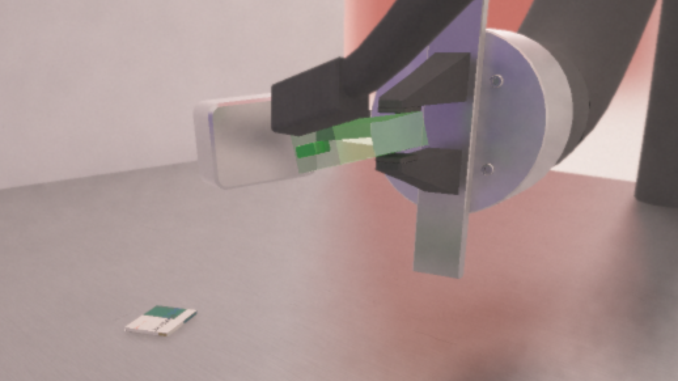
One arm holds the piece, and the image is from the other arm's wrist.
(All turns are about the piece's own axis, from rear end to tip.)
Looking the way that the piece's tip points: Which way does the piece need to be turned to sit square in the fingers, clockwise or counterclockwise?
counterclockwise
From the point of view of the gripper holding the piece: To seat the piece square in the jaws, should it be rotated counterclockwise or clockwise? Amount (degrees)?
16° counterclockwise
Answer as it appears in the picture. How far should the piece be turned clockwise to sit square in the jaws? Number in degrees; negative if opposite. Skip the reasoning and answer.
16
